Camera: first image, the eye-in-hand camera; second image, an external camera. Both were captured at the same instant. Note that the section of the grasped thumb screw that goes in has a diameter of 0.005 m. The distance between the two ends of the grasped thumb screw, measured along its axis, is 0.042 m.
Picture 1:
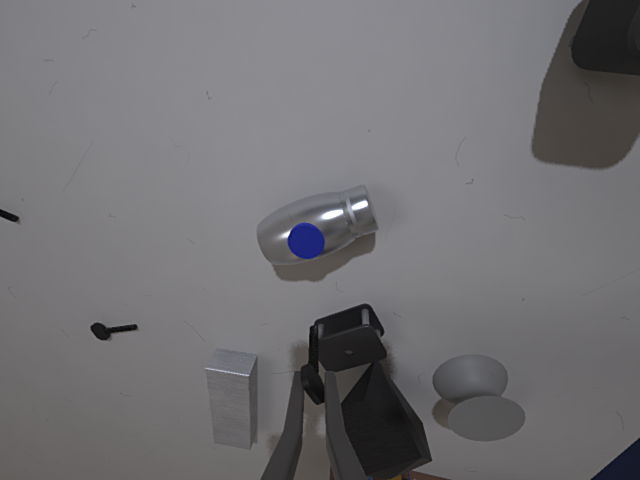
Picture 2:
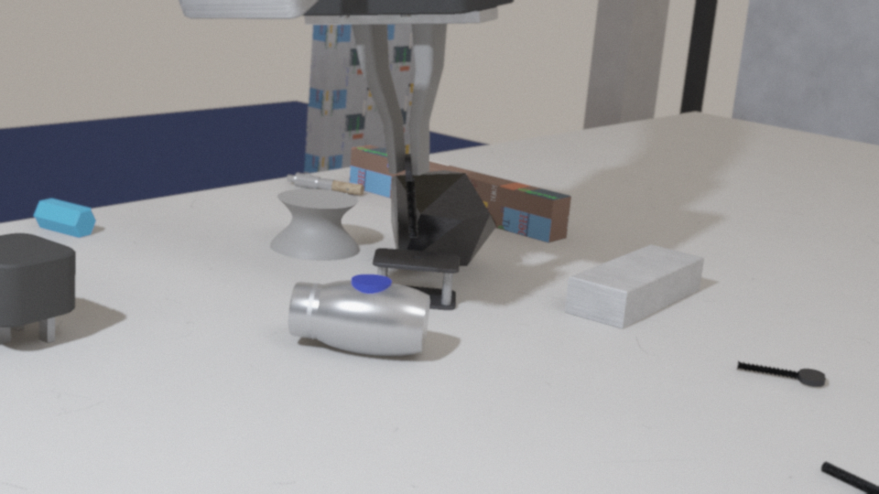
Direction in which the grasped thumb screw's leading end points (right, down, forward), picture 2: [0.06, 0.96, 0.27]
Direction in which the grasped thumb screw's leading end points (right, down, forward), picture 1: [-0.01, -0.37, 0.93]
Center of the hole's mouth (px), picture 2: (417, 257)
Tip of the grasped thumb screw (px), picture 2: (413, 236)
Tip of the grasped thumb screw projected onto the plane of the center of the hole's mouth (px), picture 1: (319, 300)
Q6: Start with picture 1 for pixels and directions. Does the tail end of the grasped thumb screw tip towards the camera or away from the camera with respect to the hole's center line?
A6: Towards
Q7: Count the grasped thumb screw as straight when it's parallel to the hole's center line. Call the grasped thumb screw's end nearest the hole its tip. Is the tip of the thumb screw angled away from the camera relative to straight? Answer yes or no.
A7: yes
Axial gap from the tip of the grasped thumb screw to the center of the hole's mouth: 24 mm
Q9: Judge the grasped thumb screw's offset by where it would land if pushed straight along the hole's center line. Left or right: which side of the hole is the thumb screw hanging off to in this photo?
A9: left
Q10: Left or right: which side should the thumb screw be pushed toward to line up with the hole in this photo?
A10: right
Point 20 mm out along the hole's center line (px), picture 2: (420, 222)
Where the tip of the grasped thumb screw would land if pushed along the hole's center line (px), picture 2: (409, 282)
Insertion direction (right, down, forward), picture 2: [-0.09, 0.96, 0.27]
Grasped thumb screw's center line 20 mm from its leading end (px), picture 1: (313, 356)
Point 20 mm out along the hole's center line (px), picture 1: (348, 379)
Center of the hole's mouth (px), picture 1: (349, 353)
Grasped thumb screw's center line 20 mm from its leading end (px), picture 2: (411, 198)
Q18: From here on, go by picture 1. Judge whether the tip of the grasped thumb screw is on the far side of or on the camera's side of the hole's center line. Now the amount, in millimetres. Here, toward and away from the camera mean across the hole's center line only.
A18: Camera's side, 42 mm
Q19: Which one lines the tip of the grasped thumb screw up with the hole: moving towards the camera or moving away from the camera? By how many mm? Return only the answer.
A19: Away, 42 mm
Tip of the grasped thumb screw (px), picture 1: (313, 328)
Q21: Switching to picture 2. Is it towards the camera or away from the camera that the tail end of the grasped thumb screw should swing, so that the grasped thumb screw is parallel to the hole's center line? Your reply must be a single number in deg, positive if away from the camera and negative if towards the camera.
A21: 0
